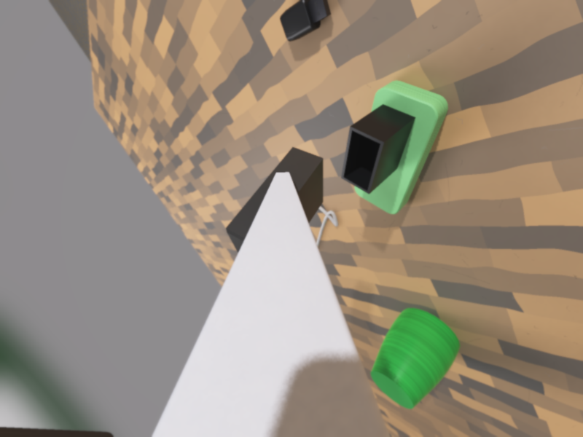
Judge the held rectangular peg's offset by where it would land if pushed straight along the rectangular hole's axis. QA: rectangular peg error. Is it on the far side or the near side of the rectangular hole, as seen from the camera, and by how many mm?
Near side, 11.4 mm

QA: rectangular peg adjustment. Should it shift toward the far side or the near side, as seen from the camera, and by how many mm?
Far side, 11.4 mm

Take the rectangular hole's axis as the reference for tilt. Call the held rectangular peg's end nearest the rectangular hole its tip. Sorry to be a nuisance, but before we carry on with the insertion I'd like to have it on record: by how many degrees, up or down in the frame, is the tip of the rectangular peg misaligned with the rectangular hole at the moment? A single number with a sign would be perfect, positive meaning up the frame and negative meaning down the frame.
+14°

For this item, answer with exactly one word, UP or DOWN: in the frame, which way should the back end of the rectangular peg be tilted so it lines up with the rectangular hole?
UP

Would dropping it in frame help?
Yes

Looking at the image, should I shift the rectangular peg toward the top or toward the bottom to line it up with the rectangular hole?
Shift it toward the bottom of the image.

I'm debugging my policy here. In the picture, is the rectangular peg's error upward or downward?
Upward
